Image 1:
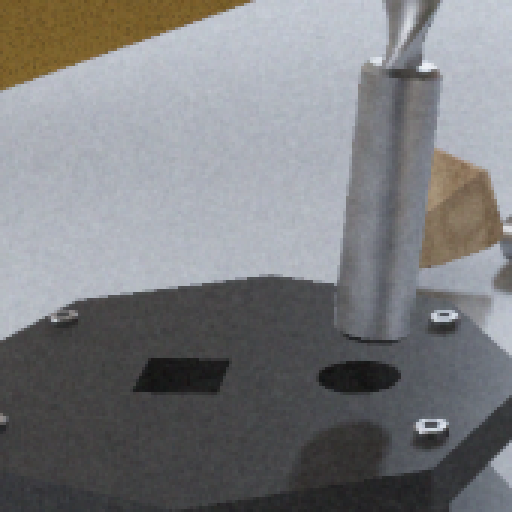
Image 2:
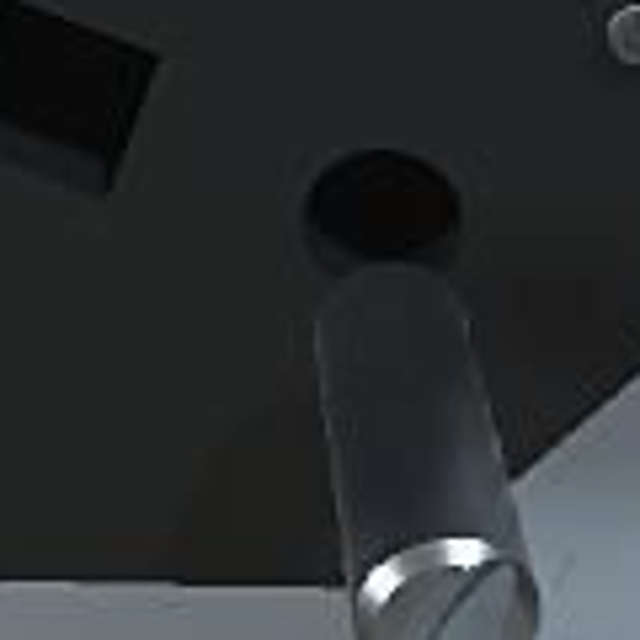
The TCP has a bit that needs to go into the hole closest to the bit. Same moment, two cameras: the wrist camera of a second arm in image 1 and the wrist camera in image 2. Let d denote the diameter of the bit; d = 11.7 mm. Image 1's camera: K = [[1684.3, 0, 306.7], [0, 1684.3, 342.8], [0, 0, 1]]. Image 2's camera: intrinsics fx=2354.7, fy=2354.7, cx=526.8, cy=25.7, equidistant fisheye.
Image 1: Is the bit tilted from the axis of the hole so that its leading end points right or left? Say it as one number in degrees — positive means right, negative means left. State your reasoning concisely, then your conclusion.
Leading end at (371, 334)
30 mm back along its center line: (393, 139)
If it were straight, that would be at (365, 139)
The difference has a component of 28.4 px right
At about 6.95 px/mm, that's 28.4 / 6.95 = 4.1 mm
Its back end leans asin(4.1 / 30) = 8° that way, so its leading end points left
Final answer: -8

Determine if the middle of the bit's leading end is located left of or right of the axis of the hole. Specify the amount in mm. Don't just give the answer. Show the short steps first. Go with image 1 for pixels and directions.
Leading end at (371, 334), hole at (359, 376)
Gap along the axis ≈ 8.5 mm
Pushed straight in, it lands at (372, 386)
Its miss has a component of 13.4 px right
Scale that way ≈ 6.53 px/mm
Offset = 13.4 / 6.53 = 2.1 mm
Final answer: Right, 2.1 mm

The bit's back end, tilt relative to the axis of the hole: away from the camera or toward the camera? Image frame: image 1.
Away

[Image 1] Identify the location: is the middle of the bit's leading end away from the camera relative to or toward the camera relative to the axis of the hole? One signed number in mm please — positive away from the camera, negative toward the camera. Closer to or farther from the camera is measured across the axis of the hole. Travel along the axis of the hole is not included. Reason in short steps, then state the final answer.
Image 1: leading end at (371, 334), hole at (359, 376)
Image 2: leading end at (388, 323), hole at (383, 224)
Let g be the gap along the axis, d the offset away from image 1's camera, and s the offset to the right in image 1
s ≈ 2.1 mm
In image 1 it looks 6.3 mm out along the axis: 0.92 g + 0.39 d = 6.3
In image 2 it looks 7.5 mm out along the axis: 0.42 g - 0.89 d + 0.14 s = 7.5
Solving: g = 8.6 mm, d = -4.1 mm
Final answer: -4.1

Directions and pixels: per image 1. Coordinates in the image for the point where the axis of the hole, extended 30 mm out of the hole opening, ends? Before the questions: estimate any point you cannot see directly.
(353, 189)

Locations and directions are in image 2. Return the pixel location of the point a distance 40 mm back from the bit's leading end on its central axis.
(448, 620)

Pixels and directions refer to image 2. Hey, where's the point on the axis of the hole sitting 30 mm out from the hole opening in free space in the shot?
(359, 411)

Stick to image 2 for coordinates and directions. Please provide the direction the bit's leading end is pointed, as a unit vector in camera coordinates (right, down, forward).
[-0.14, -0.34, 0.93]

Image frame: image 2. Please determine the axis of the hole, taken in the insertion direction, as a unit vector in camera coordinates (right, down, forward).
[0.00, -0.34, 0.94]

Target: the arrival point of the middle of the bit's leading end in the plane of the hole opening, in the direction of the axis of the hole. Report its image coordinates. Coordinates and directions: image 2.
(394, 274)
